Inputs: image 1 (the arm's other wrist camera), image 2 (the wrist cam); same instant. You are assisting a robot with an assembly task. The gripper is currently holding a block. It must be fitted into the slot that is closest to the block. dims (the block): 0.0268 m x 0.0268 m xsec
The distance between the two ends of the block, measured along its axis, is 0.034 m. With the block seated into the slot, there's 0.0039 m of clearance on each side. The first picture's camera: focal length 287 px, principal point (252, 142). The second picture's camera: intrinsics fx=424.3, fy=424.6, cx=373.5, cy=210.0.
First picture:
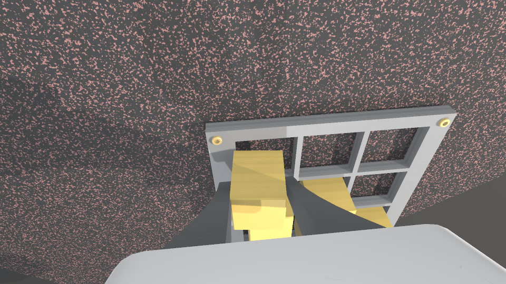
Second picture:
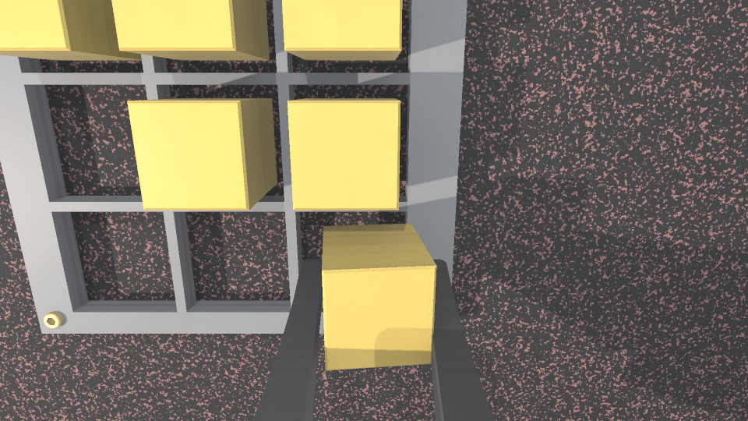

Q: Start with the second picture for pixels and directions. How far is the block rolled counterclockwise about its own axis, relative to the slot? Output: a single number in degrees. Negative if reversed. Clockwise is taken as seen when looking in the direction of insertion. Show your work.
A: Across its leading end, its midline runs from (326, 266) to (407, 263)
Matched to the slot, that would run from (326, 266) to (407, 263)
So it's rolled about 0°
So: 0

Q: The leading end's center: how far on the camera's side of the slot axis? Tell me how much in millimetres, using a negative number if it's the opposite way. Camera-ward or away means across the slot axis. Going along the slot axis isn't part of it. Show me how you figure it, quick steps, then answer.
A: The second picture: leading end at (367, 264), slot at (351, 263)
The first picture: leading end at (258, 166), slot at (266, 161)
Let g be the gap along the axis, d the offset away from the second picture's camera, and s the offset to the right in the second picture
s ≈ 5.0 mm
In the second picture it looks -0.3 mm out along the axis: 0.39 g + 0.92 d - 0.04 s = -0.3
In the first picture it looks 2.2 mm out along the axis: 0.72 g - 0.67 d - 0.15 s = 2.2
Solving: g = 2.9 mm, d = -1.3 mm
So: 1.3

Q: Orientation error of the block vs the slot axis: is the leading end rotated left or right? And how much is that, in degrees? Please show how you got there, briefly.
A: Leading end at (367, 264)
30 mm back along its center line: (378, 313)
If it were straight, that would be at (365, 312)
The difference has a component of 12.4 px right
At about 4.05 px/mm, that's 12.4 / 4.05 = 3.1 mm
Its rear end leans asin(3.1 / 30) = 6° that way, so its leading end points left
So: Left, 6 degrees

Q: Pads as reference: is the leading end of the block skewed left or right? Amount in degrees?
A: Left, 6 degrees

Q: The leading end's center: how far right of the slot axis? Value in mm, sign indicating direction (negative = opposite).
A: 5.0

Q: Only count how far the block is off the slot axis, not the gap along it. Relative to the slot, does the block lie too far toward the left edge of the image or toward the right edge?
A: It lies too far toward the right edge.
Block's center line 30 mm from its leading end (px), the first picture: (258, 209)
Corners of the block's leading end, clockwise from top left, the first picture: (235, 150), (281, 150), (279, 180), (237, 180)
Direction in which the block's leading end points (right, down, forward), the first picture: [0.01, -0.67, 0.75]
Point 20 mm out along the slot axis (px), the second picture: (348, 292)
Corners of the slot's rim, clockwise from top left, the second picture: (295, 211), (407, 211), (404, 312), (300, 312)
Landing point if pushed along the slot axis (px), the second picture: (367, 261)
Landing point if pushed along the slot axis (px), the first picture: (257, 162)

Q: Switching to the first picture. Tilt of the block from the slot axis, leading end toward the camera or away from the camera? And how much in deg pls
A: Away, 1 degree

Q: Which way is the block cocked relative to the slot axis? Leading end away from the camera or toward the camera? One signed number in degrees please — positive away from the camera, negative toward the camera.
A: 1
